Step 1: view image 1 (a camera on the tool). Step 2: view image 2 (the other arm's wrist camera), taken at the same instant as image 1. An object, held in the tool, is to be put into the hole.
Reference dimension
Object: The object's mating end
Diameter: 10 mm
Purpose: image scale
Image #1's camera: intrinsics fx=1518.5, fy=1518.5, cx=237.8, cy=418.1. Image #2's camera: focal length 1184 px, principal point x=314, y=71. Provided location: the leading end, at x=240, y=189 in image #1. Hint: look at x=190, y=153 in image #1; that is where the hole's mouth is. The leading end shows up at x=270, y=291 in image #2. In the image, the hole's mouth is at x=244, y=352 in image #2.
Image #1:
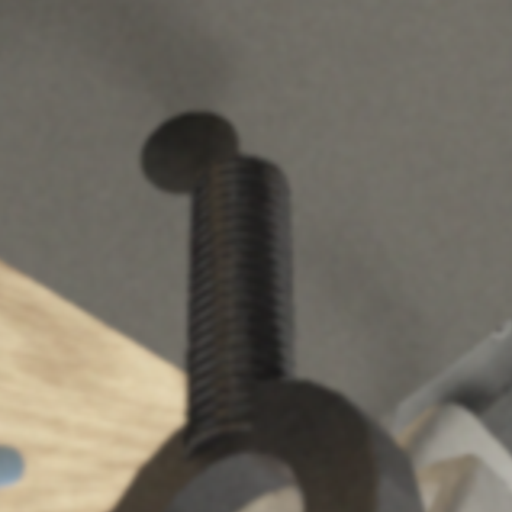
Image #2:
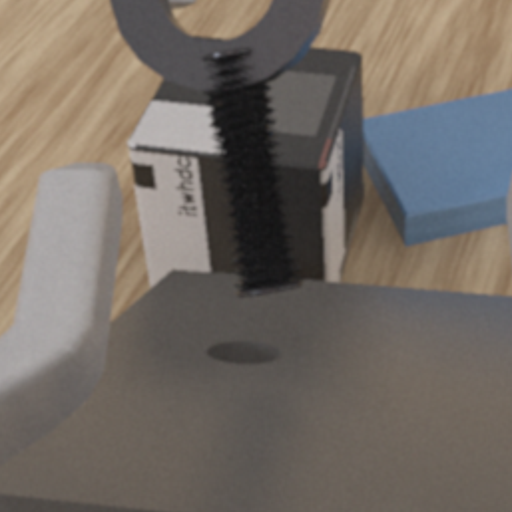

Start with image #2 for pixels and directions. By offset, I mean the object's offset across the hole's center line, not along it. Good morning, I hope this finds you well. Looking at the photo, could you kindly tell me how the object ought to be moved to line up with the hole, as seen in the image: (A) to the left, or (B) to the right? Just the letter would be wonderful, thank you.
A

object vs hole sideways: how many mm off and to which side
3.3 mm, right

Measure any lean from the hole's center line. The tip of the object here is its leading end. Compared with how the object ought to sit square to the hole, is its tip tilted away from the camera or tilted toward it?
Toward it

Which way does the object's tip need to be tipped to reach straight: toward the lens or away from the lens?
Away from the lens, by 10°.
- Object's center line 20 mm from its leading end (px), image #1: x=240, y=341
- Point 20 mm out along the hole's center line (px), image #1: x=242, y=282
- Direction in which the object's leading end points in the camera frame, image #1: [0.00, -0.77, 0.63]
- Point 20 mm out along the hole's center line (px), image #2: x=250, y=211
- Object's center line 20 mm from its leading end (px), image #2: x=247, y=149
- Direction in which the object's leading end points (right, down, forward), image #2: [0.17, 0.98, -0.10]
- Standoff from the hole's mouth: 0.0091 m
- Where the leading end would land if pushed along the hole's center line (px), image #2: x=267, y=355
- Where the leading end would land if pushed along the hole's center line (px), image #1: x=216, y=133

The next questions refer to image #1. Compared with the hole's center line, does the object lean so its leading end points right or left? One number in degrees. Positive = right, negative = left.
15

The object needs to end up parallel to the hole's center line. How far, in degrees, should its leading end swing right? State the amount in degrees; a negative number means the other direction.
-15
